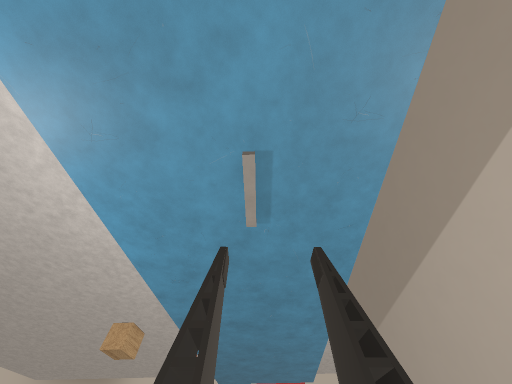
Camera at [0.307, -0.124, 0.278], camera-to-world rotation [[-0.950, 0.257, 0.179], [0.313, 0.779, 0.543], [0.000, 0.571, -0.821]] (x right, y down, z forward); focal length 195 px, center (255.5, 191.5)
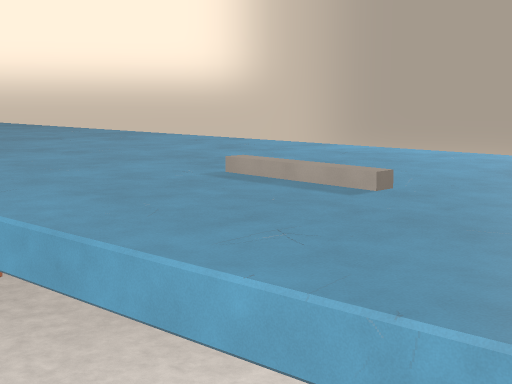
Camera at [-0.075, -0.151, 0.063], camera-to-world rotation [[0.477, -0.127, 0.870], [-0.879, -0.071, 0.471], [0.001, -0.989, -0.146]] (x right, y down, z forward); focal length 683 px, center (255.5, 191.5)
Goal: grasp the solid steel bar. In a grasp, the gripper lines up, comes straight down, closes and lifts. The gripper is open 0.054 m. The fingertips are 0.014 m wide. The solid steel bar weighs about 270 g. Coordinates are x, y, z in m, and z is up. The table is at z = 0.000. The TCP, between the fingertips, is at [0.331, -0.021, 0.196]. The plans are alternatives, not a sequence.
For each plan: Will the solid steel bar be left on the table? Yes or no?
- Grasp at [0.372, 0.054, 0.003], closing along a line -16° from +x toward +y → No
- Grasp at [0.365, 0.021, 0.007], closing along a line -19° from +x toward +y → No
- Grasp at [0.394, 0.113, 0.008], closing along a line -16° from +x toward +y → No
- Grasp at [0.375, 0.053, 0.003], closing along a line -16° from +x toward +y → No
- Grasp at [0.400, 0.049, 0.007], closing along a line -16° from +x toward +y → Yes
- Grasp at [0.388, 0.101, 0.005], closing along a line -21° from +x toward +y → No
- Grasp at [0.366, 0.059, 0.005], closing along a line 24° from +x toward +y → Yes
